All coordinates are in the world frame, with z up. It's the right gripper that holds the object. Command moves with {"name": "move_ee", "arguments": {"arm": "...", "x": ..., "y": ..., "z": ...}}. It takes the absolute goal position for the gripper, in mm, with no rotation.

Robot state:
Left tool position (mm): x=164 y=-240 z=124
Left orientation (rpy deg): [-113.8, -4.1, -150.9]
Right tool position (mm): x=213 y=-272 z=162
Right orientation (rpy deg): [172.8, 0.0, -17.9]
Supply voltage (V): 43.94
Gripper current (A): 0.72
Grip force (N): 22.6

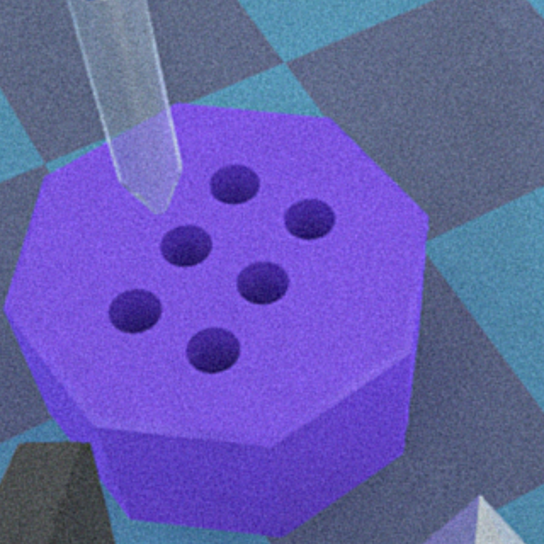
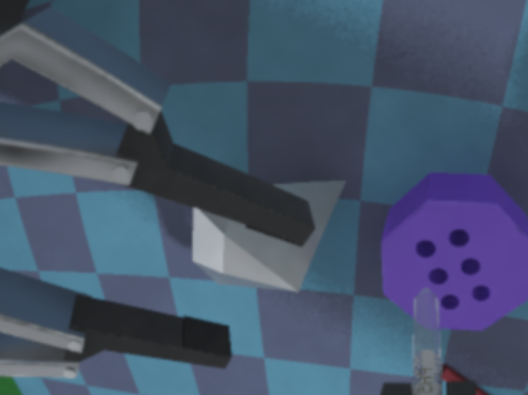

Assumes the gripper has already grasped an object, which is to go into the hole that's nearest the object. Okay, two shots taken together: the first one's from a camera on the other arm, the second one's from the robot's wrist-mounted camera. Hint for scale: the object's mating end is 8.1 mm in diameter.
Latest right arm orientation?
[172.8, 0.0, -17.9]
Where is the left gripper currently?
x=164 y=-240 z=124
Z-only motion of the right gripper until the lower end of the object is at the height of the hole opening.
{"name": "move_ee", "arguments": {"arm": "right", "x": 213, "y": -272, "z": 126}}
